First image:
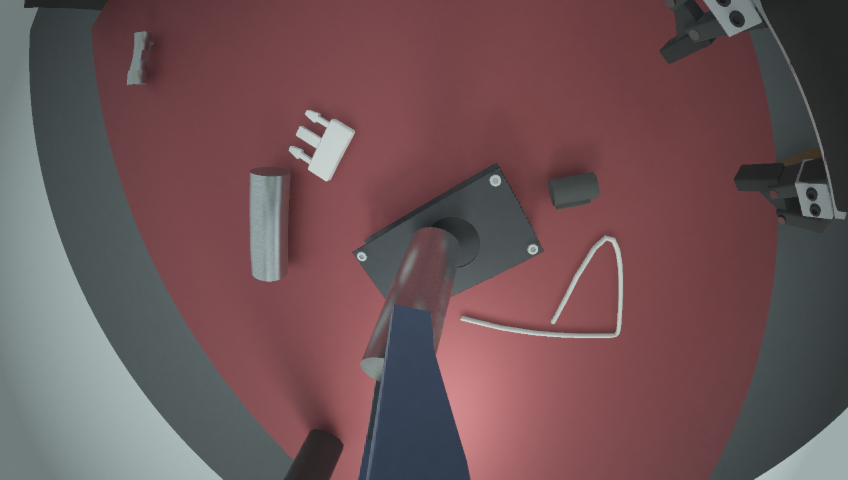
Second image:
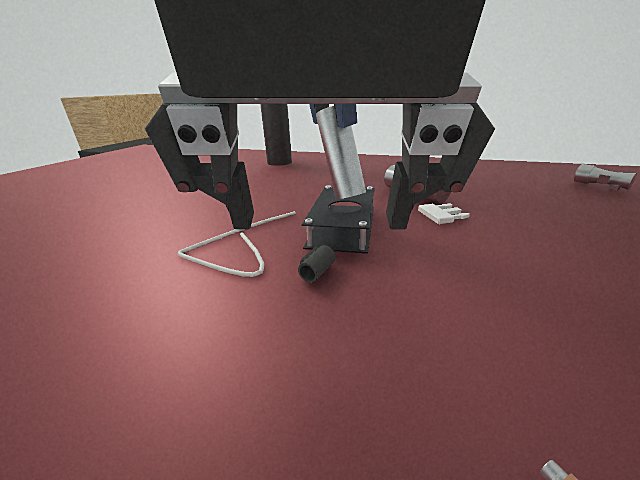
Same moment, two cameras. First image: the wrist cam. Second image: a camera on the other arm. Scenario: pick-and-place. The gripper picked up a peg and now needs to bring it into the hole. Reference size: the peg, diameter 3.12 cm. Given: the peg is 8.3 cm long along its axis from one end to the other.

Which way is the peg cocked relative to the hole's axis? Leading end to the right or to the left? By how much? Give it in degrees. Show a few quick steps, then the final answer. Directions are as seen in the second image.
Leading end at (350, 195)
50 mm back along its center line: (339, 145)
If it were straight, that would be at (351, 144)
The difference has a component of 12.2 px to the left
At about 1.05 px/mm, that's 12.2 / 1.05 = 11.6 mm
Its back end leans asin(11.6 / 50) = 13° that way, so its leading end points to the right
=> Right, 13 degrees
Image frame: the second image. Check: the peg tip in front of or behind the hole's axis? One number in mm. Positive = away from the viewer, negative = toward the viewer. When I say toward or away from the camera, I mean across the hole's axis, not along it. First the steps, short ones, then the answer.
The second image: leading end at (350, 195), hole at (344, 206)
The first image: leading end at (434, 247), hole at (452, 243)
Let g be the gap along the axis, d the offset away from the second image's camera, and s the offset to the right in the second image
s ≈ 5.9 mm
In the second image it looks 10.3 mm out along the axis: 0.93 g + 0.36 d = 10.3
In the first image it looks -9.6 mm across the axis (right is positive): -0.63 d - 0.78 s = -9.6
Solving: g = 8.0 mm, d = 7.9 mm
=> 7.9
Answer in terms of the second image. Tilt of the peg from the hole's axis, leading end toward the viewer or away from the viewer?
Toward
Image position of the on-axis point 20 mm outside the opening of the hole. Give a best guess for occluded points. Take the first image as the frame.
(449, 255)
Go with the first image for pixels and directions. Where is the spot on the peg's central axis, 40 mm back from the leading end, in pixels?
(418, 299)
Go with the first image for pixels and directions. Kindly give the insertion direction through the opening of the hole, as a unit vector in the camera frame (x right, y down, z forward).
[0.17, -0.34, 0.92]
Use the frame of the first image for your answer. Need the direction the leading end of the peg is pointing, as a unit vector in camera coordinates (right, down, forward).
[0.24, -0.65, 0.72]
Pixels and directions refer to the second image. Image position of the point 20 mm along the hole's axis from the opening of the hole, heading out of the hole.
(344, 186)
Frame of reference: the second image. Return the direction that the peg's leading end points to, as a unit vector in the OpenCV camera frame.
[0.24, 0.96, 0.16]
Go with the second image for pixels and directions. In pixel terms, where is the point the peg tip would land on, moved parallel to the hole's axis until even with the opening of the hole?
(350, 203)
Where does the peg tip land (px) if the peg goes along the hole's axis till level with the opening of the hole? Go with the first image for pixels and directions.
(436, 242)
